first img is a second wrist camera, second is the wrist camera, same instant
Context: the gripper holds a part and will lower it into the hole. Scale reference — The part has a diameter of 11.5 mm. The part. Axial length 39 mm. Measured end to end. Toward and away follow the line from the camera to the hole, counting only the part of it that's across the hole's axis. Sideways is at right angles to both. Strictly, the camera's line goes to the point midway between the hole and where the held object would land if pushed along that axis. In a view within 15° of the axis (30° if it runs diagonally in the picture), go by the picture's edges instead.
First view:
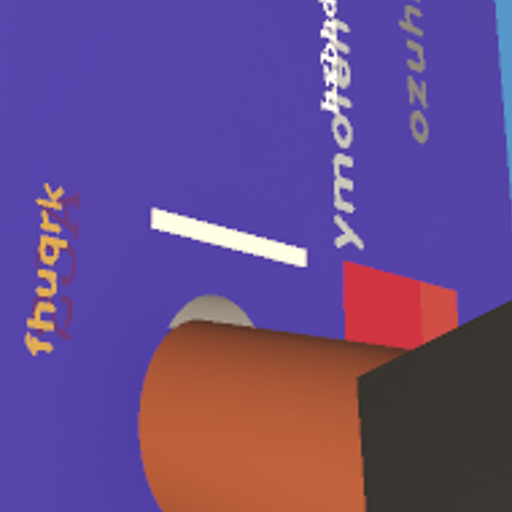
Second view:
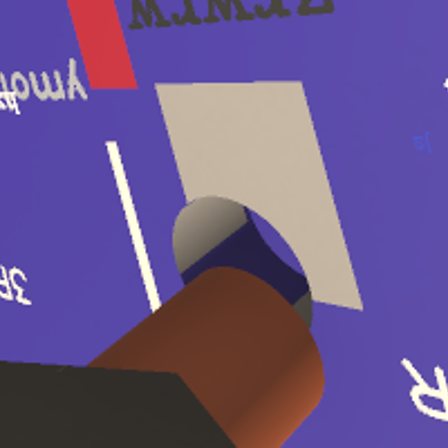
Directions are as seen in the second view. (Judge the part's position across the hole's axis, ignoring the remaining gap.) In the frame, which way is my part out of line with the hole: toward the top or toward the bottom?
bottom
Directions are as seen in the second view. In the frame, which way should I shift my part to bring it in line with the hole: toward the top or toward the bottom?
top
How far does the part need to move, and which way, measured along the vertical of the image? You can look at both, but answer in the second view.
4.0 mm toward the top
